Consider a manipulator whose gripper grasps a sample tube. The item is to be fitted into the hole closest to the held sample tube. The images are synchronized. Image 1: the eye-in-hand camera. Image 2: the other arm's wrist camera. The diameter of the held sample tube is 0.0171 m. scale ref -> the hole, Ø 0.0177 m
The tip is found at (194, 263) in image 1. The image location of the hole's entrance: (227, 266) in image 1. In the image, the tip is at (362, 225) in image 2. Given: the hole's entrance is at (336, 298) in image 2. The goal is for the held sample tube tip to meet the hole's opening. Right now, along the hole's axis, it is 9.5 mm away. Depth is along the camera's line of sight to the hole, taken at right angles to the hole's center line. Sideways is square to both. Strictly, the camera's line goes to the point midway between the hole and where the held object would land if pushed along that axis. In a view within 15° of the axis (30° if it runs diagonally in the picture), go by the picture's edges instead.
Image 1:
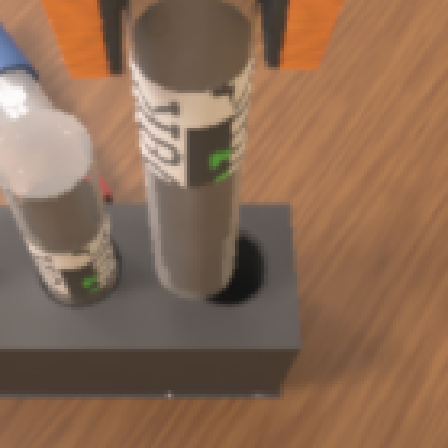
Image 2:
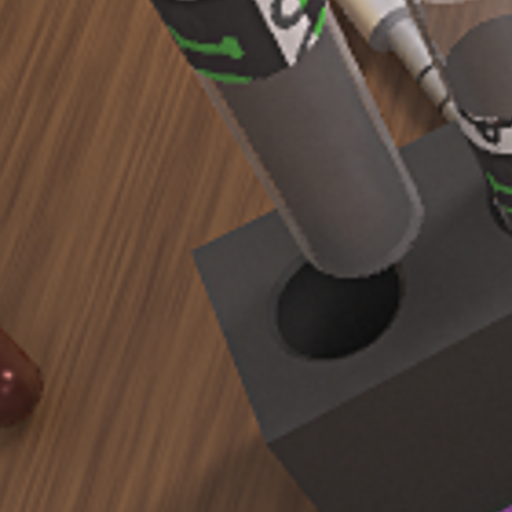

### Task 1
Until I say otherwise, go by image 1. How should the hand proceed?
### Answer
Tilt the sample tube's back end 3 deg toward the viewer, pivoting on its tip. Move the sample tube 7.4 mm to the right and 3.4 mm away from the viewer. Then guide it straight in.
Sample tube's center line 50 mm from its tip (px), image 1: (192, 149)
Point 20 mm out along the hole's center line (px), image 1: (231, 234)
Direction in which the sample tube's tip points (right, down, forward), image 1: [0.03, 0.51, 0.86]
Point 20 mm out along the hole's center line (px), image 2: (293, 229)
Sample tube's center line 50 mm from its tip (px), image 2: (259, 34)
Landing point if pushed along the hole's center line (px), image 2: (381, 257)
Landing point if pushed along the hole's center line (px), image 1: (193, 277)

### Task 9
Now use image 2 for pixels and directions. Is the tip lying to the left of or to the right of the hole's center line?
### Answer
Right

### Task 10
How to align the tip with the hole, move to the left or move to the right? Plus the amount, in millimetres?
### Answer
Left, 7.9 mm
